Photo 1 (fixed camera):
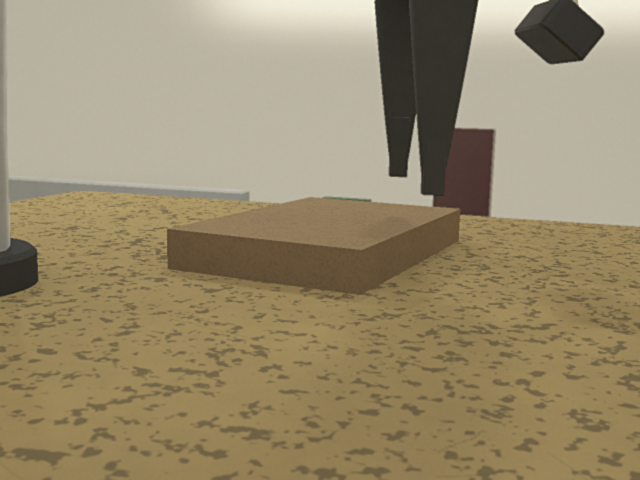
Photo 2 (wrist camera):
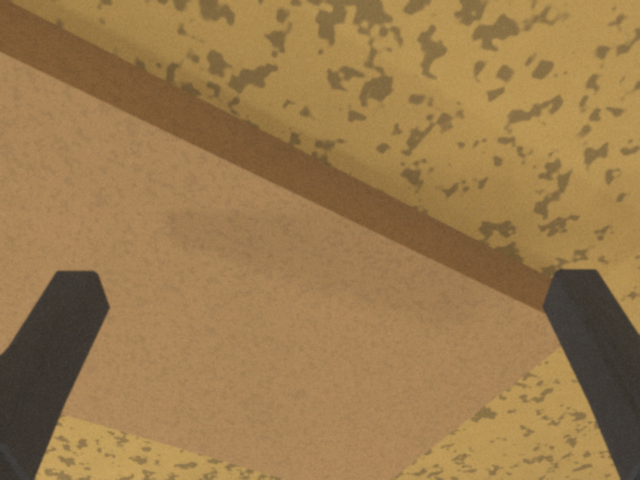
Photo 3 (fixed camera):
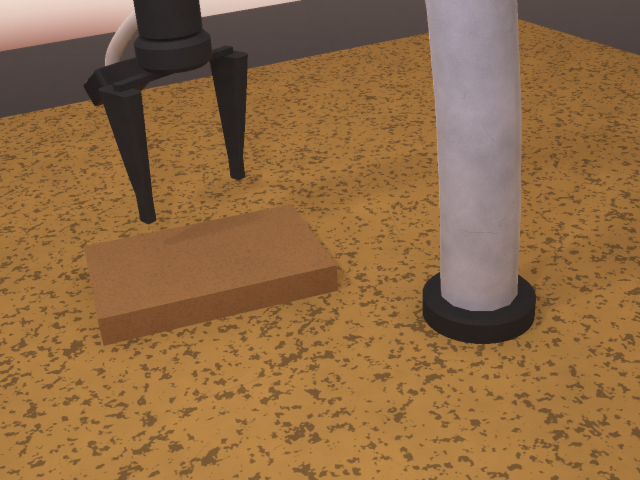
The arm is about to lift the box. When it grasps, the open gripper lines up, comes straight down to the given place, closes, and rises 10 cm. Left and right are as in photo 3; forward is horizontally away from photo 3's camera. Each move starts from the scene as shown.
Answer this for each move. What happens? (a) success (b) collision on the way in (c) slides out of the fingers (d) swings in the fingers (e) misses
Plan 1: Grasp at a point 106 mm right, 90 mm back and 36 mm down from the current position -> c
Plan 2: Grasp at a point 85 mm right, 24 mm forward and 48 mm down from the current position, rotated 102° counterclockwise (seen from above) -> c
